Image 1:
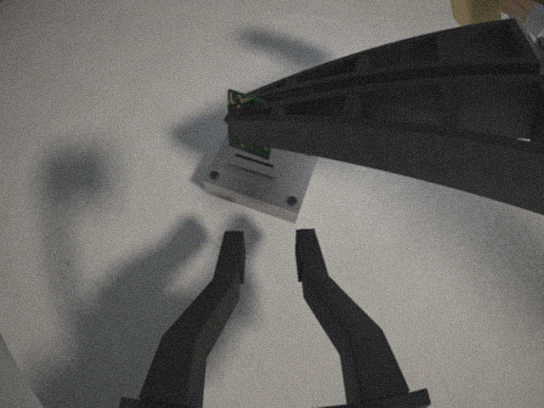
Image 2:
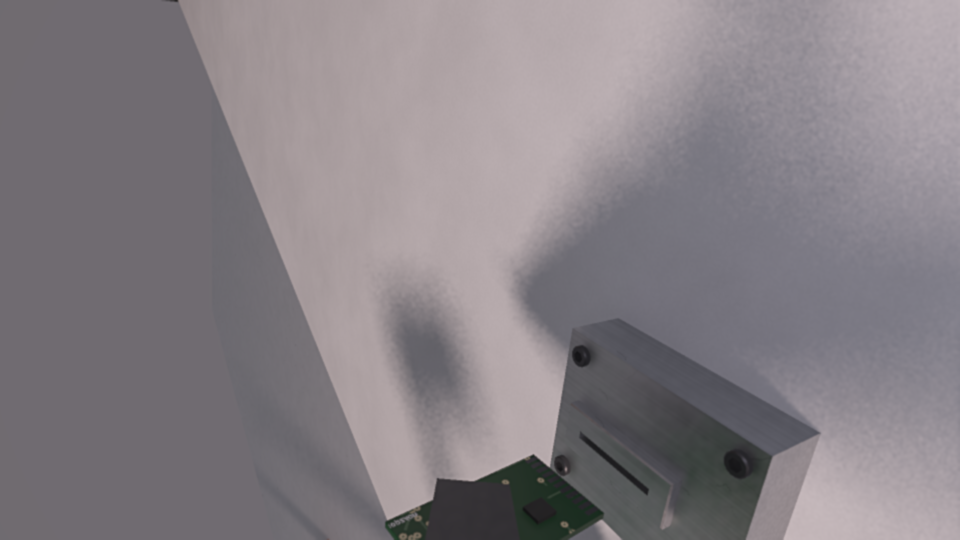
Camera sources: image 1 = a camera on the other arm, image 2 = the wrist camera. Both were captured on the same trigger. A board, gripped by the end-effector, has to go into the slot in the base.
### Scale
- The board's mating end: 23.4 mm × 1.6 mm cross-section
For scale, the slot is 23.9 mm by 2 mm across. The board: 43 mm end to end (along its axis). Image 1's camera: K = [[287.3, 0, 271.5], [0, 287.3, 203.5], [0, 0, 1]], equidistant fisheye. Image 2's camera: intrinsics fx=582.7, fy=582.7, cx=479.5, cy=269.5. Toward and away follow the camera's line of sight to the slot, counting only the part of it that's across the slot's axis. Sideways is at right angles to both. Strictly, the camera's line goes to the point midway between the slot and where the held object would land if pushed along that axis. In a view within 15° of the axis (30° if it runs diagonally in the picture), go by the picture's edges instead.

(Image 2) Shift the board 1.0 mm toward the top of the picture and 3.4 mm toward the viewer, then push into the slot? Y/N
No. Tilt the board's back end 4 degrees toward the top of the picture and 4 degrees away from the viewer, pivoting on its tip. Then make that move, and slide it straight in.
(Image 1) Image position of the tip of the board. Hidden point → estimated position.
(248, 152)
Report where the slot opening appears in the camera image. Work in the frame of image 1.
(254, 160)
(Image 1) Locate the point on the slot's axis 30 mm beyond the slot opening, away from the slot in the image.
(252, 128)
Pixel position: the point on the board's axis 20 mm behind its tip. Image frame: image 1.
(250, 129)
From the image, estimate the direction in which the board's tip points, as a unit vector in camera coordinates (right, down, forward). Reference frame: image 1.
[-0.12, 0.37, 0.92]
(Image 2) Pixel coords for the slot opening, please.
(611, 461)
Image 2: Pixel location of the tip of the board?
(566, 484)
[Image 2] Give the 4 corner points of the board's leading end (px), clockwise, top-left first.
(534, 453), (605, 512), (603, 518), (533, 458)
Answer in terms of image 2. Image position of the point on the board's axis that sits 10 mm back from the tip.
(536, 499)
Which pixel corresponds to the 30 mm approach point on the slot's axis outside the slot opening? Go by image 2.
(512, 500)
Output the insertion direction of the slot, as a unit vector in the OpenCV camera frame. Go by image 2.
[0.84, -0.11, 0.53]
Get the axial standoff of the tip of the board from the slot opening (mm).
12.6
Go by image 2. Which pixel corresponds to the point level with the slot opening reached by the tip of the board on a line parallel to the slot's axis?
(605, 468)
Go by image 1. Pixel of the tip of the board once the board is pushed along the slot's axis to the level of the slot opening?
(249, 164)
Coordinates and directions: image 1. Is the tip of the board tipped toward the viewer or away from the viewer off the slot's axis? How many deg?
2 degrees away
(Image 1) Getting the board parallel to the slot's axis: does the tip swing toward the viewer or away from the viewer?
Toward
